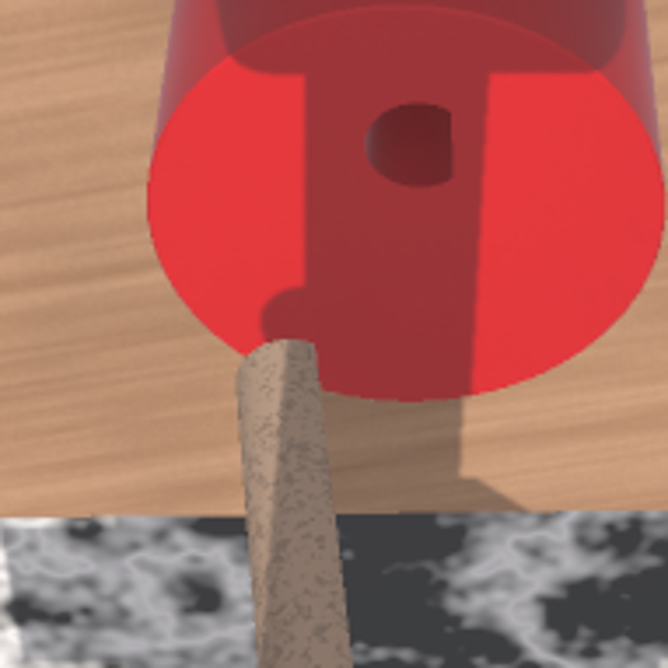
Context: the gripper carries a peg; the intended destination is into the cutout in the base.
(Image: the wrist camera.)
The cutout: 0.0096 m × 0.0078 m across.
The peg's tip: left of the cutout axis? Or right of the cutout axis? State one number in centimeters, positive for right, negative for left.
-1.0
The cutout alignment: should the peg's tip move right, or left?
Right
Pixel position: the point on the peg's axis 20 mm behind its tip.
[304, 547]
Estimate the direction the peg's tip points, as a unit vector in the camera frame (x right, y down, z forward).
[-0.16, -0.64, 0.75]
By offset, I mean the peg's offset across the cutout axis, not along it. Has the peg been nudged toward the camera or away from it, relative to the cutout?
Away from it
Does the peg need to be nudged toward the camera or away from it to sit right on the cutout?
Toward it
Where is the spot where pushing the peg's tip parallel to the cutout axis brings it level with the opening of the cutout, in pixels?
[300, 182]
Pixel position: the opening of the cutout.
[418, 145]
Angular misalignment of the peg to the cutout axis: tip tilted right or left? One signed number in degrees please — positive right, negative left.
-7
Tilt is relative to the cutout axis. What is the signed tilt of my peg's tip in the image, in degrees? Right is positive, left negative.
-7°
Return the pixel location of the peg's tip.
[287, 376]
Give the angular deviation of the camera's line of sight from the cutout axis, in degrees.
39
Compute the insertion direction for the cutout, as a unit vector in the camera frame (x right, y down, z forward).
[-0.04, -0.69, 0.72]
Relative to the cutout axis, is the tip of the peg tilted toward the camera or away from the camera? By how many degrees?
3° away
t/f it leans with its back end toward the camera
true
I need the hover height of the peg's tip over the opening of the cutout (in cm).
2.5
